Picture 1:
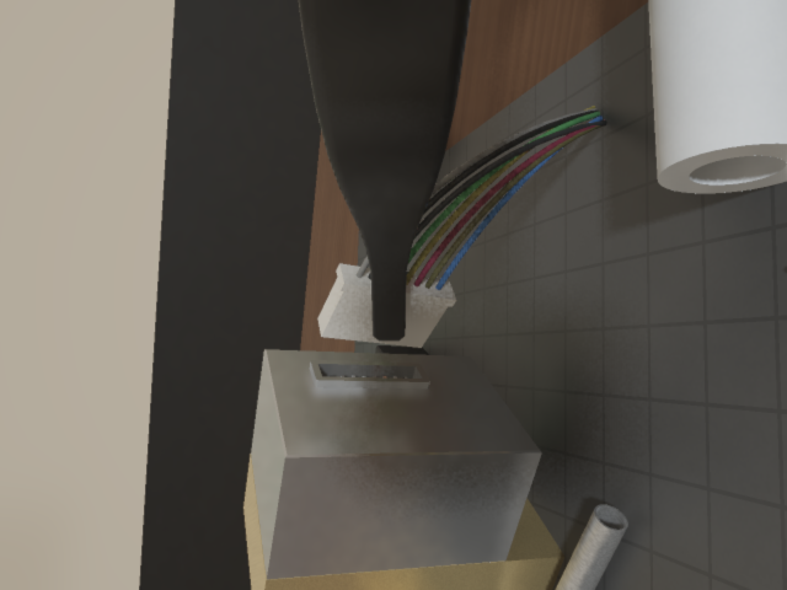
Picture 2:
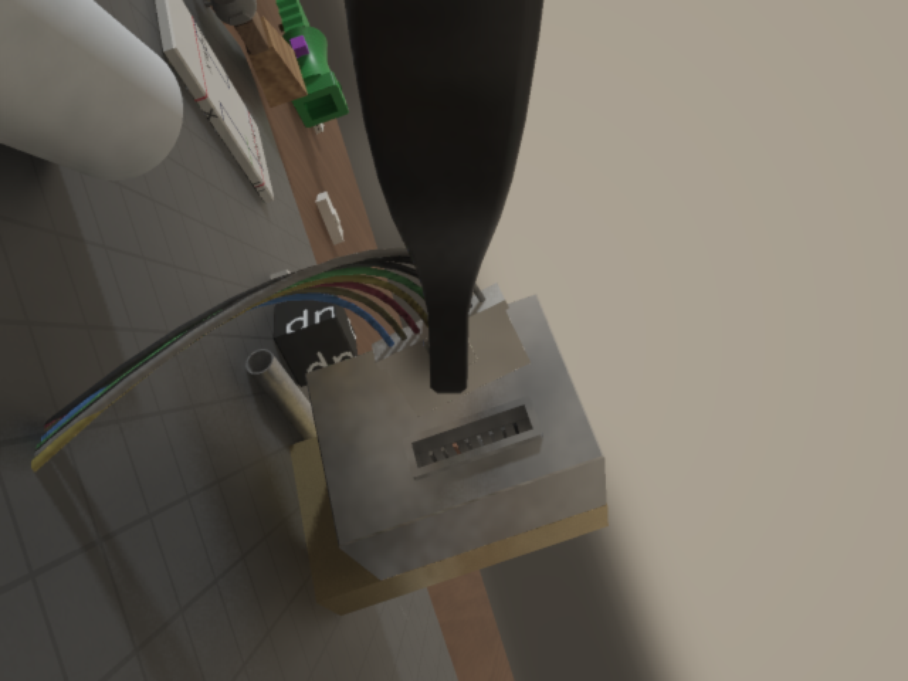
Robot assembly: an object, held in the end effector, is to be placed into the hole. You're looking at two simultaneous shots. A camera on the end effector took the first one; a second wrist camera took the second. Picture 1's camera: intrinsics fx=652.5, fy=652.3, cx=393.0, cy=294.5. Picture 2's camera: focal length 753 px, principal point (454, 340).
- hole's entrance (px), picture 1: (370, 371)
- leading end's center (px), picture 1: (370, 334)
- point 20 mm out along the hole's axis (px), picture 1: (386, 291)
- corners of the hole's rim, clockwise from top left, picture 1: (317, 363), (415, 366), (422, 378), (322, 376)
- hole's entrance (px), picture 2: (471, 436)
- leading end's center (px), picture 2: (471, 382)
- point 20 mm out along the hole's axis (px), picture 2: (452, 392)
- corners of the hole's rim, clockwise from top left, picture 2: (411, 442), (524, 404), (533, 429), (417, 468)
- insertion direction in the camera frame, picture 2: [0.19, 0.48, 0.86]
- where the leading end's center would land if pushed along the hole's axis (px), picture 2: (481, 408)
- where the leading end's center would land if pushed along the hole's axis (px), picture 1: (360, 382)
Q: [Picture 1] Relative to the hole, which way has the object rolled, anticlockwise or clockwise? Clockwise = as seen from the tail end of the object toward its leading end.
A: anticlockwise
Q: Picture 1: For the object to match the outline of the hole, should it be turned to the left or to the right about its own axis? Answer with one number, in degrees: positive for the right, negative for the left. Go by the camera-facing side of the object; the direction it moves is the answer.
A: -3
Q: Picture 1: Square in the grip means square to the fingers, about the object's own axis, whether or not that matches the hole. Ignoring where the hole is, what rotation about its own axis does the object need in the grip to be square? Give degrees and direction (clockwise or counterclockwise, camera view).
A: 13° clockwise
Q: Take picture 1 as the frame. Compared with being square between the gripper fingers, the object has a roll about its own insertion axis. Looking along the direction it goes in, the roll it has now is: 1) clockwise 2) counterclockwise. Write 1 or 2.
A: 2
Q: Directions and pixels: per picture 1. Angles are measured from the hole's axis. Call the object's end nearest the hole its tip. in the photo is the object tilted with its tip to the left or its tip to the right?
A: left
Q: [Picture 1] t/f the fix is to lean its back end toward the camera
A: false
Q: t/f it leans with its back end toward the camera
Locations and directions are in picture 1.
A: true
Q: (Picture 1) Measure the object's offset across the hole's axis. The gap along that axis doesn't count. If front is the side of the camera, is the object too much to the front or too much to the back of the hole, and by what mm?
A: Too much to the front, 5.8 mm.
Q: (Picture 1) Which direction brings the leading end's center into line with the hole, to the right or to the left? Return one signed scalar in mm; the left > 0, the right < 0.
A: -1.7
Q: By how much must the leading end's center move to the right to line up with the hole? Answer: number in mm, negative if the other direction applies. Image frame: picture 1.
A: 1.7
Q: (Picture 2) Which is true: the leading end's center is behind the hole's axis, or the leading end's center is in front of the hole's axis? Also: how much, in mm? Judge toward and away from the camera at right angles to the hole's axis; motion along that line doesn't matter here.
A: behind, 4.6 mm
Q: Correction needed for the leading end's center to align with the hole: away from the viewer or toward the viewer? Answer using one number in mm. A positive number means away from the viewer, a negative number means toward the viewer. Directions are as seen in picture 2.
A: -4.6
